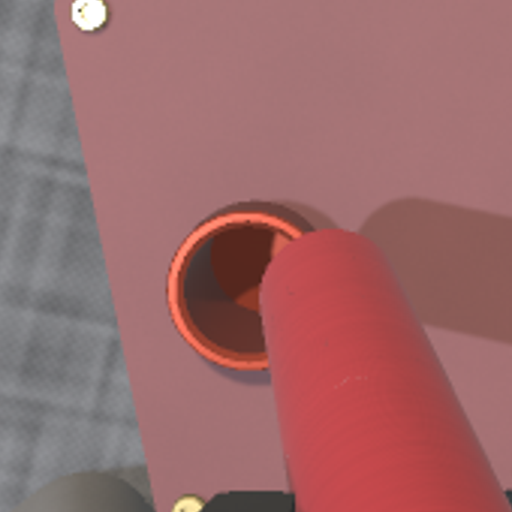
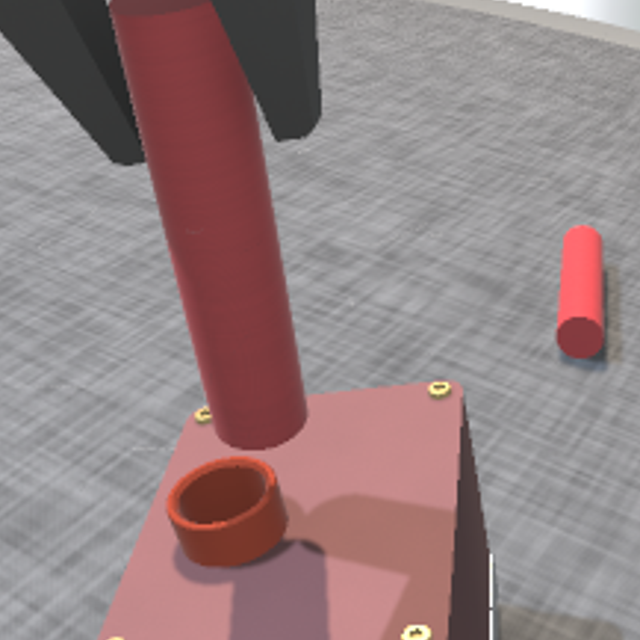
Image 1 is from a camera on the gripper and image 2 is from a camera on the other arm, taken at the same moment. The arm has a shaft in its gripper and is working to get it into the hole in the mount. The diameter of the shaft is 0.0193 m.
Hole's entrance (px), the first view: (248, 291)
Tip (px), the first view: (330, 296)
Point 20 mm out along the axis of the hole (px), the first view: (231, 322)
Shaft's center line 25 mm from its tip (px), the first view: (351, 365)
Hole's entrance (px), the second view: (220, 490)
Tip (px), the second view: (260, 416)
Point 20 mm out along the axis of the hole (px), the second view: (193, 414)
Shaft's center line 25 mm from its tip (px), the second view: (239, 318)
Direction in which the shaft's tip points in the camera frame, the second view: [0.14, 0.70, 0.70]
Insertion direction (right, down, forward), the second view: [0.24, 0.79, 0.56]
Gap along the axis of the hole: 1.72 cm
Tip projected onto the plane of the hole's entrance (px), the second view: (281, 483)
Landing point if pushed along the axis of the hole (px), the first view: (335, 272)

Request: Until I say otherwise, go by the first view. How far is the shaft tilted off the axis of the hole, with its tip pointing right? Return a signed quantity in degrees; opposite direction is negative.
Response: -8.7

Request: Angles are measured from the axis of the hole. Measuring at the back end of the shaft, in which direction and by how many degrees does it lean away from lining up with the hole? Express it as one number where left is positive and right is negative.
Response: -8.7°

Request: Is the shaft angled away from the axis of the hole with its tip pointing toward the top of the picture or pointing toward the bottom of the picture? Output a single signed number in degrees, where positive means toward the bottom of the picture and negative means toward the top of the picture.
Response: -7.4

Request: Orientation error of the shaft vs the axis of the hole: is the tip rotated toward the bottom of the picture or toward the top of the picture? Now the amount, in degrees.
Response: 7.4° up

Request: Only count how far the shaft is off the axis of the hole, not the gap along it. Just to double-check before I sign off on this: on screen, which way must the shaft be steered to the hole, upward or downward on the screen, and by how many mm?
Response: Downward, 2.9 mm

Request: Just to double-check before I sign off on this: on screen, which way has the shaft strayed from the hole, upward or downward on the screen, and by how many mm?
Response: Upward, 2.9 mm

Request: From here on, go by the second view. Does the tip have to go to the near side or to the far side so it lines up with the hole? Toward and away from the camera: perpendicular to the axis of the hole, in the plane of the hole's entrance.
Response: Far side

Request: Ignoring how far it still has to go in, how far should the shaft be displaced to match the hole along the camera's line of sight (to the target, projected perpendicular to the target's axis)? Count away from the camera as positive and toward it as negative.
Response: +4.5 mm
